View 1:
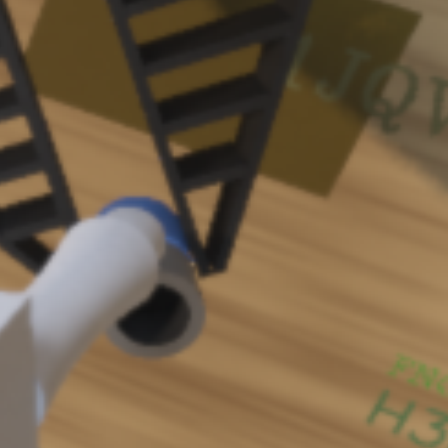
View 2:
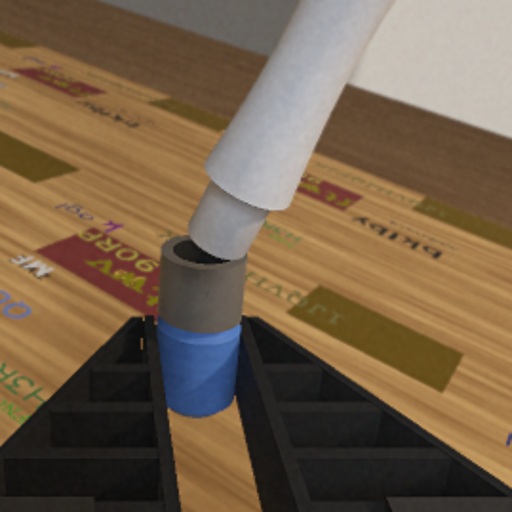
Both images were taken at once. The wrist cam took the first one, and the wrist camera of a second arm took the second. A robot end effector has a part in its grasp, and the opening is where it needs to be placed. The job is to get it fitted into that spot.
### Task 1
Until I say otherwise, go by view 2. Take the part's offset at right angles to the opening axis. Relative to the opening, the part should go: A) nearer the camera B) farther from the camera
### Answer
B
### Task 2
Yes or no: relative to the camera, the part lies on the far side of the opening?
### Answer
No
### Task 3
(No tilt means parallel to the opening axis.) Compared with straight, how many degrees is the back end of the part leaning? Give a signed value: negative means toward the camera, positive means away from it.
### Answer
-7.2°
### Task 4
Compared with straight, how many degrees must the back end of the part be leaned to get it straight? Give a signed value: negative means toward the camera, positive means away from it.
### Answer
+7.2°
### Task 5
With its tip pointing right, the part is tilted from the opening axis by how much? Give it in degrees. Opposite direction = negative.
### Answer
-20.6
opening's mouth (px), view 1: (152, 315)
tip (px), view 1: (132, 237)
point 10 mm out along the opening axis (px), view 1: (160, 356)
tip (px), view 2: (215, 240)
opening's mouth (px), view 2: (203, 251)
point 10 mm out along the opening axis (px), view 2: (209, 182)
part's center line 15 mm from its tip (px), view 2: (274, 132)
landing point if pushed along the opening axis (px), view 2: (211, 298)
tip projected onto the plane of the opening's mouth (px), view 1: (126, 210)
